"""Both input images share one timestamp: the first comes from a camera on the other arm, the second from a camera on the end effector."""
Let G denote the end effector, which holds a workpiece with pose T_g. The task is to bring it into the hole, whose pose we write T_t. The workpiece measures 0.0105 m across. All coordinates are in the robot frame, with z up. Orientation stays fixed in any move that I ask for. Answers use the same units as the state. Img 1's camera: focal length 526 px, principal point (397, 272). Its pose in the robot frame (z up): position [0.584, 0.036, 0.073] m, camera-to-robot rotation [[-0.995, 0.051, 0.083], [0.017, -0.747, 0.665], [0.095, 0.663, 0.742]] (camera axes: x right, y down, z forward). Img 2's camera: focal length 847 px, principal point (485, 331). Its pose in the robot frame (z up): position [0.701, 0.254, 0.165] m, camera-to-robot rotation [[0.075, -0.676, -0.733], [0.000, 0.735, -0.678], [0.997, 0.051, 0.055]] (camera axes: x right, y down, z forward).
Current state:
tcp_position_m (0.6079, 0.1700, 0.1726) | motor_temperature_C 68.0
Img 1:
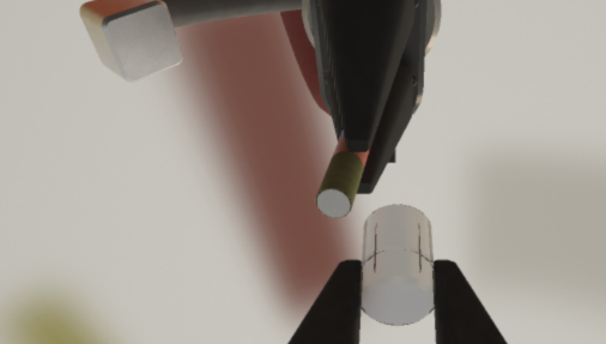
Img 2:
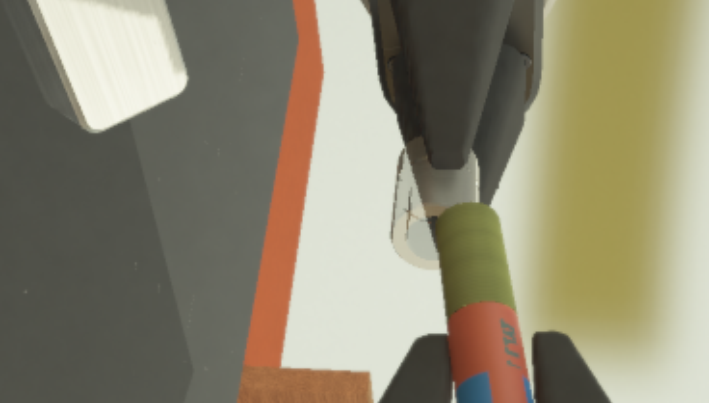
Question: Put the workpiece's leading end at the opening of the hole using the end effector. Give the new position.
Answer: (0.5890, 0.1524, 0.1672)
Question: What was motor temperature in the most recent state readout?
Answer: 68.0 C
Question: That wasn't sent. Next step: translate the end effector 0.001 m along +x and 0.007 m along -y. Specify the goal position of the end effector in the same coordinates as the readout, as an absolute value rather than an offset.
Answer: (0.6089, 0.1630, 0.1726)
